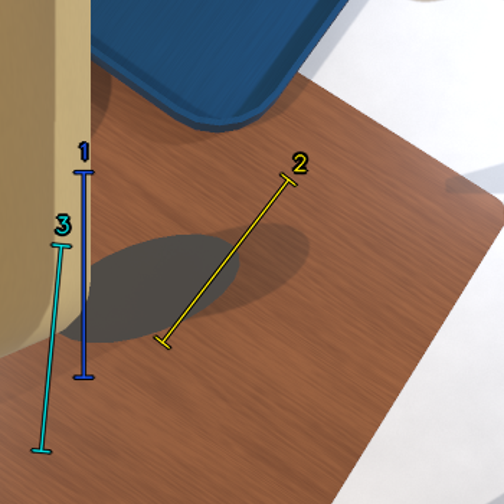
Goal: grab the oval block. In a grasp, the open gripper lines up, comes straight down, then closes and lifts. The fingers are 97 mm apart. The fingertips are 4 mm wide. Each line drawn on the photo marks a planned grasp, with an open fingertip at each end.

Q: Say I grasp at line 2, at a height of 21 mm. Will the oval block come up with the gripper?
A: No
